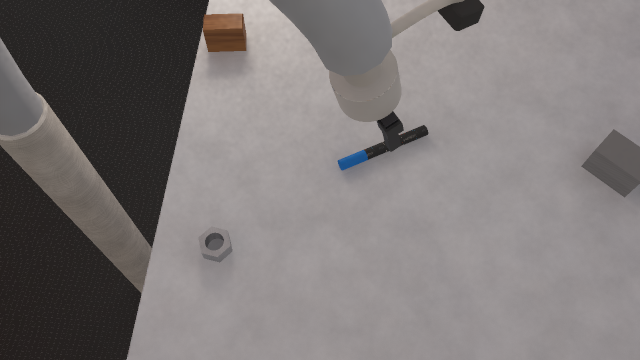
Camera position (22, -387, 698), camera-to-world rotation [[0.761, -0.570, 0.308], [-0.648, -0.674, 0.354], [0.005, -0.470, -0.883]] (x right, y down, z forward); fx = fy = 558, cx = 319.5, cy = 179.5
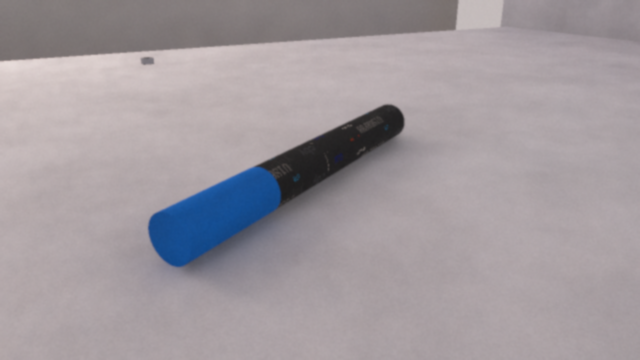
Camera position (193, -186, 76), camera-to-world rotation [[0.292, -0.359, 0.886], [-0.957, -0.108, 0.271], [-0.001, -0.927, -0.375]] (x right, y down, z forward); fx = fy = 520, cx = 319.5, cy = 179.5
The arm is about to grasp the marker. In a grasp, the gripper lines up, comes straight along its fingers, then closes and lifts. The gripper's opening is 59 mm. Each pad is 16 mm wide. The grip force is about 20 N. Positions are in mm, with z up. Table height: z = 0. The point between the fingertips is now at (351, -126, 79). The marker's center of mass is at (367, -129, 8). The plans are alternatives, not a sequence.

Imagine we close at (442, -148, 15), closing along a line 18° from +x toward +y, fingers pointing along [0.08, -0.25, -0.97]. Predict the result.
It slips out as the fingers close.

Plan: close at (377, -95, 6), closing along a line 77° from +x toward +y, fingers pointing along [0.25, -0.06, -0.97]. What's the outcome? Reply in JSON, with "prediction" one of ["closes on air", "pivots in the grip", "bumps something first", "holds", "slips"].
{"prediction": "bumps something first"}

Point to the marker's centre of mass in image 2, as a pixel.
(309, 163)

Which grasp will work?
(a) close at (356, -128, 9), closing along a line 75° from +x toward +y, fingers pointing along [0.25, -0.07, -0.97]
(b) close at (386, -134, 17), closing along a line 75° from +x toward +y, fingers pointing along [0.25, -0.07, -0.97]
(a)
